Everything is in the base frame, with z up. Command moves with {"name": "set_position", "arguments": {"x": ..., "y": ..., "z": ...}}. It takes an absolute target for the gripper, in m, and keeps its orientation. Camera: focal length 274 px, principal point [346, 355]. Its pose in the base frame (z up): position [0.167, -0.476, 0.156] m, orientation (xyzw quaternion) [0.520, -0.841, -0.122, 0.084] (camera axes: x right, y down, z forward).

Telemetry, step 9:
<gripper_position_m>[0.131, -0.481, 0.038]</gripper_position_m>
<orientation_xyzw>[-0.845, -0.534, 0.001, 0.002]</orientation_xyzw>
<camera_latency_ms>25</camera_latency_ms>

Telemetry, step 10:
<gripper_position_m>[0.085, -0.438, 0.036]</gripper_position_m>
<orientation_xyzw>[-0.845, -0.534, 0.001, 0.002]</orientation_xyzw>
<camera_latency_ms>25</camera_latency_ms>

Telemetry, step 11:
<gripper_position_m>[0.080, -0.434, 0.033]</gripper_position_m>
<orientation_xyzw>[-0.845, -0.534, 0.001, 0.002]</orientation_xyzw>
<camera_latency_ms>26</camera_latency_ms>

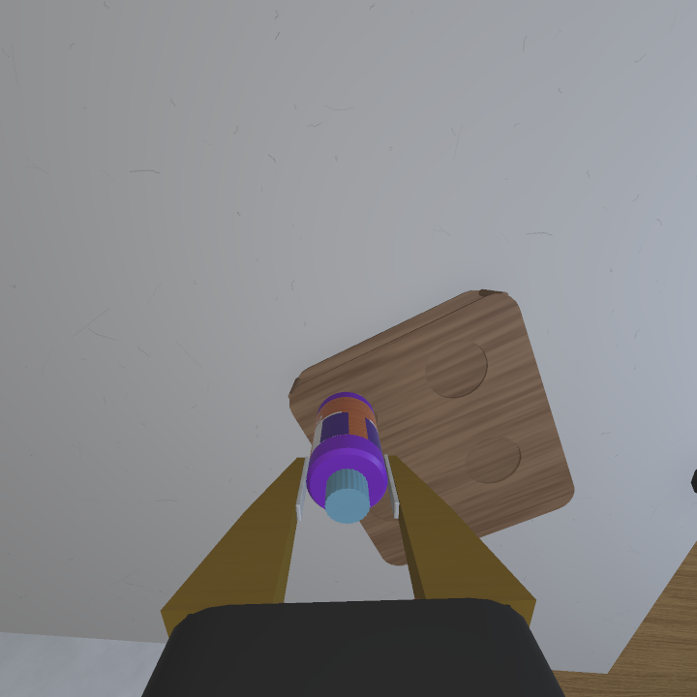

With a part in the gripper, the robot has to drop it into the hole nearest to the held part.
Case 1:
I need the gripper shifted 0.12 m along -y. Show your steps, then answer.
Now at [0.080, -0.434, 0.033]
Move by [0.000, -0.120, 0.000]
x: 0.080 + 0.000 = 0.080
y: -0.434 - 0.120 = -0.554
z: 0.033 + 0.000 = 0.033
Answer: {"name": "set_position", "arguments": {"x": 0.080, "y": -0.554, "z": 0.033}}
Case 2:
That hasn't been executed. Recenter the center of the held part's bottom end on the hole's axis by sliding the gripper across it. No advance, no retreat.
{"name": "set_position", "arguments": {"x": 0.078, "y": -0.435, "z": 0.033}}
